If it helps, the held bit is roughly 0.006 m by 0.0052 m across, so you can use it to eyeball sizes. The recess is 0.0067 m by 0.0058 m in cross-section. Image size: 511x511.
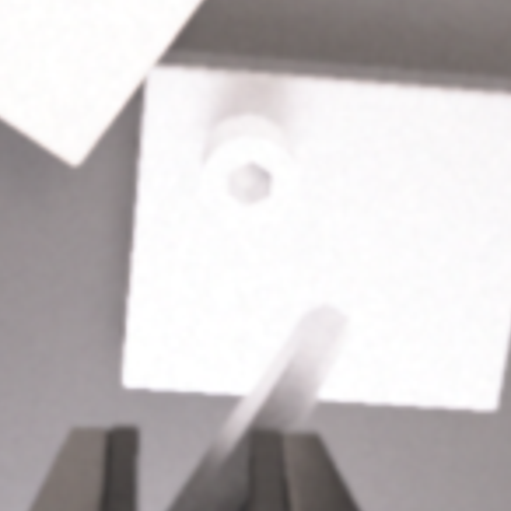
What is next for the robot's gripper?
Tilt the held bit's tail end 12° right and 14° away from the camera, pivoting on its tip. Roll it 3° clockwise, as seen from its tail end. Shift the held bit 6 mm left and 5 mm toward the camera. Then guide it straight in.
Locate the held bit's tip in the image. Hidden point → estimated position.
(326, 326)
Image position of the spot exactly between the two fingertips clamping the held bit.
(192, 489)
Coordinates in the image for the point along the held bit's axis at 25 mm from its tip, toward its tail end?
(285, 392)
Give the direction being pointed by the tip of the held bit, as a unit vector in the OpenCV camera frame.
[0.19, -0.27, 0.94]
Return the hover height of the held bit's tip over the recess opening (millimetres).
30 mm
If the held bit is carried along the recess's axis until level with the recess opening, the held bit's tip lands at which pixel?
(305, 216)
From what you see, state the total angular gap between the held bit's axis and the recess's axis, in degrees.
18°
